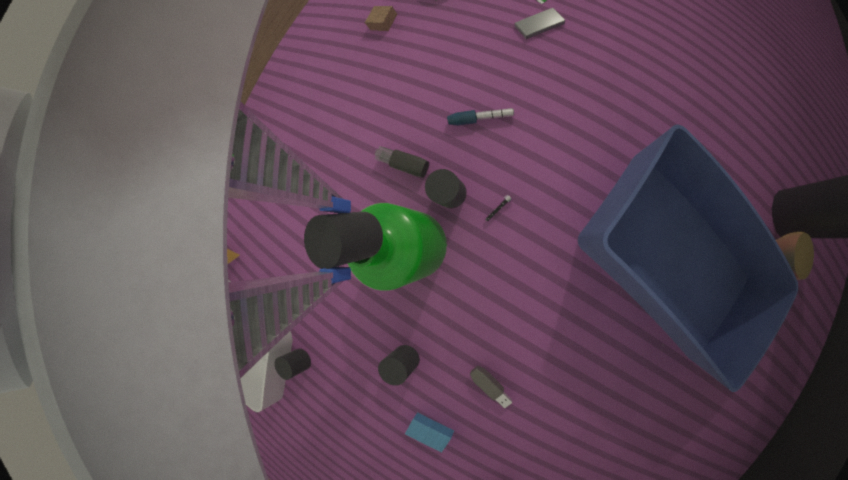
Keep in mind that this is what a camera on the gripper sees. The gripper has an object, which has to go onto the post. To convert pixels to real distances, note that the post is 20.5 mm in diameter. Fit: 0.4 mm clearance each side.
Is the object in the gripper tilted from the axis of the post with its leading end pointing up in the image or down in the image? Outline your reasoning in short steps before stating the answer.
Leading end at [364, 234]
30 mm back along its center line: [322, 242]
If it were straight, that would be at [330, 233]
The difference has a component of 8.5 px down in the image
At about 2.32 px/mm, that's 8.5 / 2.32 = 3.7 mm
Its back end leans asin(3.7 / 30) = 7° that way, so its leading end points up in the image
Final answer: Up
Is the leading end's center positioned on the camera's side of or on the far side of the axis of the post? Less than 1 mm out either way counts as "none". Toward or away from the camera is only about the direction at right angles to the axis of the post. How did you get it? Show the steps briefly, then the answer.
Leading end at [364, 234], post at [359, 248]
Gap along the axis ≈ 2.5 mm
Pushed straight on, it lands at [366, 234]
Its miss has a component of 7.5 px towards the camera
Scale that way ≈ 1.65 px/mm
Offset = 7.5 / 1.65 = 4.5 mm
Final answer: Camera's side
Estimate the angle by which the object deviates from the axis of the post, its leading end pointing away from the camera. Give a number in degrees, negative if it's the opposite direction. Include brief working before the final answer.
If it were straight, the object would be seen about 29° from end-on
It's seen about 39° from end-on
Its back end leans 39 - 29 = 10° away from the camera, so its leading end points towards the camera
Final answer: -10
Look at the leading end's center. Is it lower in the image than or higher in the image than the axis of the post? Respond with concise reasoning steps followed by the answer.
Leading end at [364, 234], post at [359, 248]
Gap along the axis ≈ 2.5 mm
Pushed straight on, it lands at [366, 234]
Its miss has a component of 13.2 px up in the image
Scale that way ≈ 1.9 px/mm
Offset = 13.2 / 1.9 = 6.9 mm
Final answer: Higher
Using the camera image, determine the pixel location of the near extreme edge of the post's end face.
[375, 248]
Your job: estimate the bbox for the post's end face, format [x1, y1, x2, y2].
[344, 229, 375, 266]
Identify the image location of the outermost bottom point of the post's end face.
[359, 266]
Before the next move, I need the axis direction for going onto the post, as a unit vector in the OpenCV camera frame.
[0.30, 0.00, 0.95]
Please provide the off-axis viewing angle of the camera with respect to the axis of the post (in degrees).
30
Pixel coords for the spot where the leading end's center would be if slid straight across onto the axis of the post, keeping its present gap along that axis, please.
[357, 248]
